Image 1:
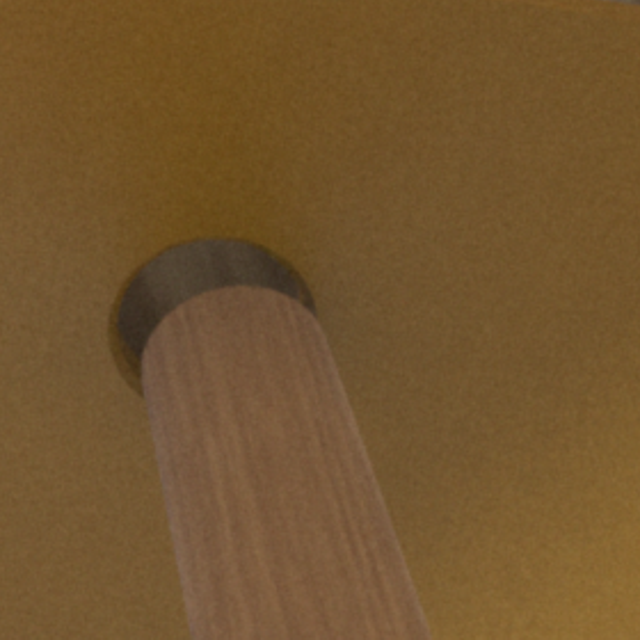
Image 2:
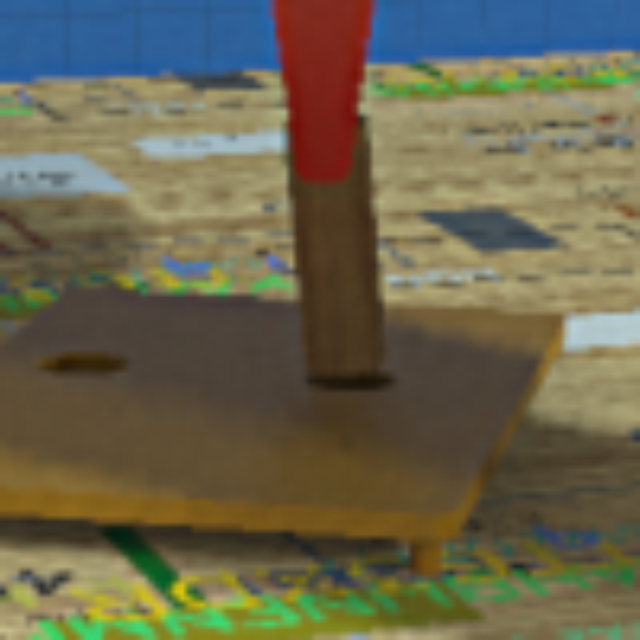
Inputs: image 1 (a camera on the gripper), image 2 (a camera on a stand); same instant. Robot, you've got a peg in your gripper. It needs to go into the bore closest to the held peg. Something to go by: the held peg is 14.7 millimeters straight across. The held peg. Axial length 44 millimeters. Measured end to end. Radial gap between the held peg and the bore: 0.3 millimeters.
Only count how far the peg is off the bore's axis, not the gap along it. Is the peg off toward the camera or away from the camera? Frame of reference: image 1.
away from the camera

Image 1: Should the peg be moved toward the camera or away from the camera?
toward the camera

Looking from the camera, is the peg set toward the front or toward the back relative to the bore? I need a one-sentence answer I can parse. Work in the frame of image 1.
It is set toward the back.

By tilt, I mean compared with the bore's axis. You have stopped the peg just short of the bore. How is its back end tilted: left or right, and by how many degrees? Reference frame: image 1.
Right, 2°

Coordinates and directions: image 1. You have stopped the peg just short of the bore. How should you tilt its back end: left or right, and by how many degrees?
Left, 2°

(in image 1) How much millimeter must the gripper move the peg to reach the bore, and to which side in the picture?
1.1 mm to the left

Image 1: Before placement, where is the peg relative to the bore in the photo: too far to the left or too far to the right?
It's too far to the right.

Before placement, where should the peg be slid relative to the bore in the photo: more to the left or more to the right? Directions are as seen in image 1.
It should be slid more to the left.

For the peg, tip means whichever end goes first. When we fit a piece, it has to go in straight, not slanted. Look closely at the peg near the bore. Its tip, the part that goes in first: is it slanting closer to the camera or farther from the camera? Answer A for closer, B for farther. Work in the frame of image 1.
A
